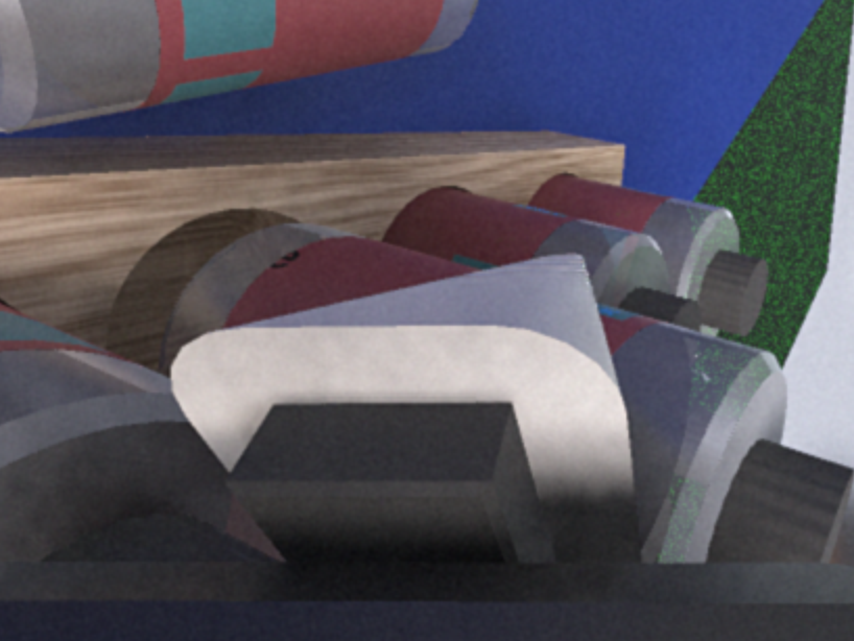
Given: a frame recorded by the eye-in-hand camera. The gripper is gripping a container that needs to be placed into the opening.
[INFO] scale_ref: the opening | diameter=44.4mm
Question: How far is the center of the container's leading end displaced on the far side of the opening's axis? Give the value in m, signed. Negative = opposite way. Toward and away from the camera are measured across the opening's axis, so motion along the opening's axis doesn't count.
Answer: -0.0027
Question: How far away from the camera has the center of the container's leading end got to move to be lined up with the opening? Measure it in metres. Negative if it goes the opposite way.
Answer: +0.0027
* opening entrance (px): (249, 334)
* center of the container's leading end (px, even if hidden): (288, 348)
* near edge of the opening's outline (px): (121, 285)
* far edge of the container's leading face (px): (368, 378)
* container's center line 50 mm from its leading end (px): (535, 442)
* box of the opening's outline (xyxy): [106, 208, 352, 452]
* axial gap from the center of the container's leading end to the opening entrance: 0.0129 m
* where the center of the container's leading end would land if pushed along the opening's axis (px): (236, 328)
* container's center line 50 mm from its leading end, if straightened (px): (535, 442)
